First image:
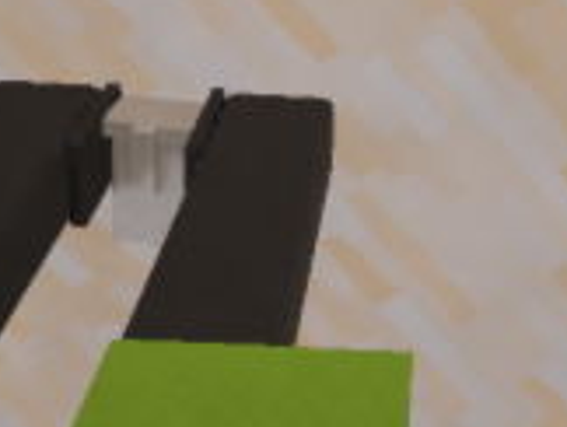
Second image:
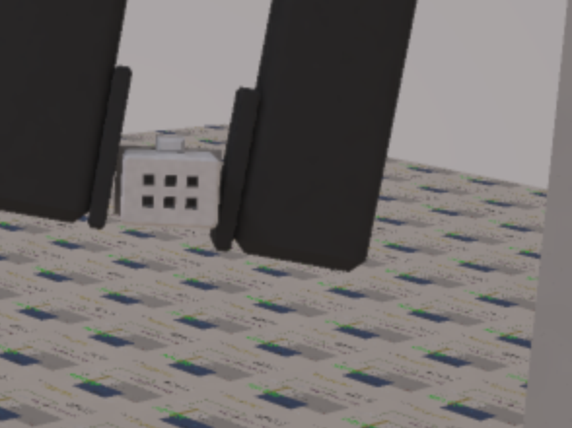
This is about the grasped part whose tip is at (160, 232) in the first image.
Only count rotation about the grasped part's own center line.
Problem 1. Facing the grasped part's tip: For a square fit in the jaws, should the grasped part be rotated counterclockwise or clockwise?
clockwise
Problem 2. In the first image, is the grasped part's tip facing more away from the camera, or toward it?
away
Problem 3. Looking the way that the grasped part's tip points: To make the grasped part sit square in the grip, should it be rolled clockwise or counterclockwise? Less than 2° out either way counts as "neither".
counterclockwise
